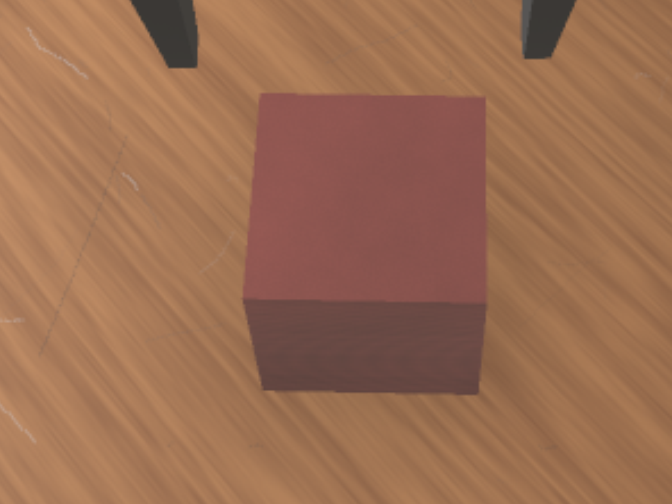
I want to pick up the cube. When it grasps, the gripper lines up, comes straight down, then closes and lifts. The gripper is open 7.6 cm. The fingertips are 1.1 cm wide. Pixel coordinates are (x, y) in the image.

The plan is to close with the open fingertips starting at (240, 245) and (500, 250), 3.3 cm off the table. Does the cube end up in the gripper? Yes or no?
Yes
